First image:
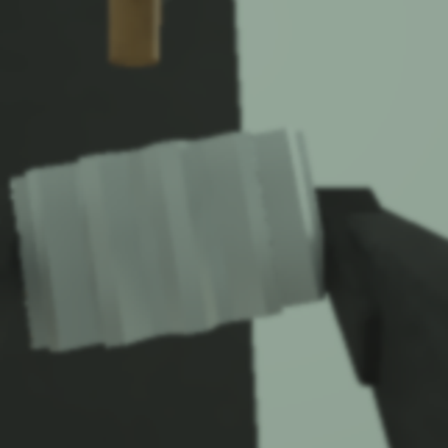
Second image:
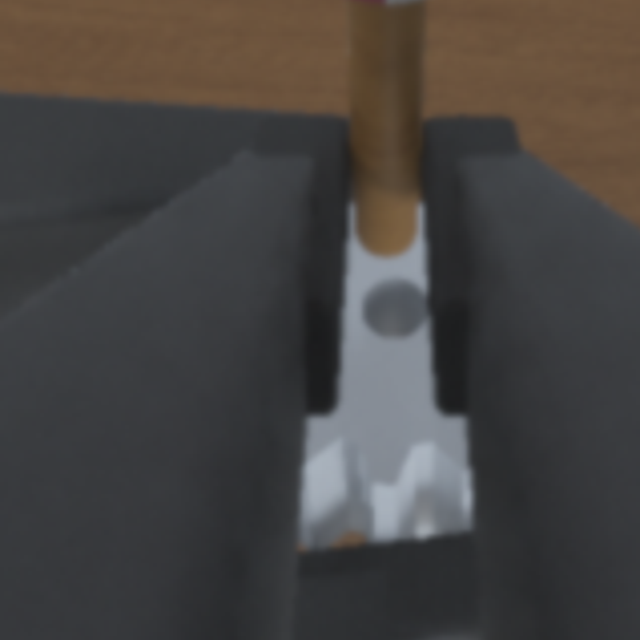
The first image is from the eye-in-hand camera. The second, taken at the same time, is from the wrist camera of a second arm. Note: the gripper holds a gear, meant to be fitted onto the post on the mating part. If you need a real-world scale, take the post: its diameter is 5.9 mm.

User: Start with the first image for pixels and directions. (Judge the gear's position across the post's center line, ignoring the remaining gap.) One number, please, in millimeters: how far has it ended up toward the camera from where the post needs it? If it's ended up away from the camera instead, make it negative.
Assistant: -0.7 mm

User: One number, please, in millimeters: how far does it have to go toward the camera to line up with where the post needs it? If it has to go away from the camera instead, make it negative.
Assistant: +0.7 mm

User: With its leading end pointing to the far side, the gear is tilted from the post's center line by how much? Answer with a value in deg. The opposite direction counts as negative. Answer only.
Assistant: -1

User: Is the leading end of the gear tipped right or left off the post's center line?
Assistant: left

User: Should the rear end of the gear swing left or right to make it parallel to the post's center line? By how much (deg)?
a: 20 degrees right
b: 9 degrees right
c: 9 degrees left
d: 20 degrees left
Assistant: c
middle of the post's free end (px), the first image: (134, 61)
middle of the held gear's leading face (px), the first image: (158, 156)
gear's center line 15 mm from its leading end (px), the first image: (179, 286)
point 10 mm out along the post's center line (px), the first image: (133, 145)
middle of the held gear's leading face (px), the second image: (394, 307)
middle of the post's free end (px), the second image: (386, 227)
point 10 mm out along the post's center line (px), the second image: (386, 272)
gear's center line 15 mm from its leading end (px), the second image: (397, 387)
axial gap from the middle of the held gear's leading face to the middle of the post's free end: 0.0113 m
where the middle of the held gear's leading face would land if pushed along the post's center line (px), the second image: (395, 258)
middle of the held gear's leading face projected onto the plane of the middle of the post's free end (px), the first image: (159, 62)

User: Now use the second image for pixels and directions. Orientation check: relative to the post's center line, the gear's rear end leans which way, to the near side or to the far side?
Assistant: near side
